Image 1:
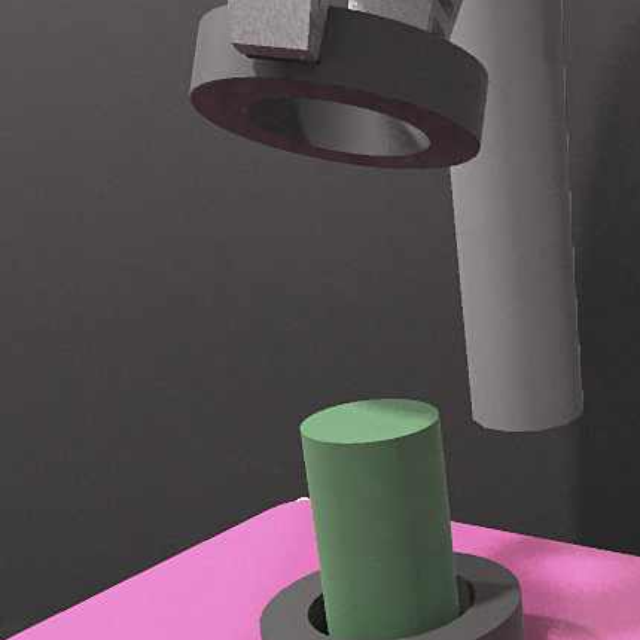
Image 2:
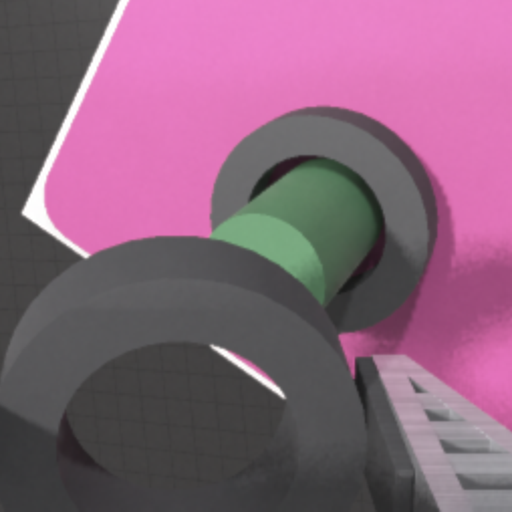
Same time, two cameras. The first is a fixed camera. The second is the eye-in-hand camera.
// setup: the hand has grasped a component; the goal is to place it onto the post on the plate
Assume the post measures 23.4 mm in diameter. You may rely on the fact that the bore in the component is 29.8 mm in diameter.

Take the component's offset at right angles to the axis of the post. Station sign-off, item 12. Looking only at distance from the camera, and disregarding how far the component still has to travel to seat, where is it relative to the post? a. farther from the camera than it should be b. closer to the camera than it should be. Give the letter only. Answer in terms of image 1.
a

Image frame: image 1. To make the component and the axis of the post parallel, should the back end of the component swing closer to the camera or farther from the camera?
closer

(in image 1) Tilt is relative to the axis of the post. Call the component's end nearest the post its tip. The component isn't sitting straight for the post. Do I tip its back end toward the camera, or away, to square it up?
Toward

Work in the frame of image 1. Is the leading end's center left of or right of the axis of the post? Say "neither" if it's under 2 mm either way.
neither

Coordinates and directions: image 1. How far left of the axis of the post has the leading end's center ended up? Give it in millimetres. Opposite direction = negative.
-0.5

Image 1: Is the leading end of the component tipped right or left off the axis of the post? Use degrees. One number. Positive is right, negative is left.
-14

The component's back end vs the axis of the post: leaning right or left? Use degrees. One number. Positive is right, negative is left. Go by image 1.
14
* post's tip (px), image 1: [370, 420]
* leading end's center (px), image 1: [338, 128]
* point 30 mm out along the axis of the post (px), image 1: [349, 248]
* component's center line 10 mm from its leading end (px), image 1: [346, 69]
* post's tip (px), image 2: [260, 278]
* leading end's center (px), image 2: [175, 394]
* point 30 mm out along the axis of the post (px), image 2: [197, 340]
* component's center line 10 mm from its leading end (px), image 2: [177, 440]
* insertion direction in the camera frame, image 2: [0.42, -0.10, 0.90]
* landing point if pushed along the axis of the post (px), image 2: [284, 278]
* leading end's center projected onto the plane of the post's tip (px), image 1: [372, 411]
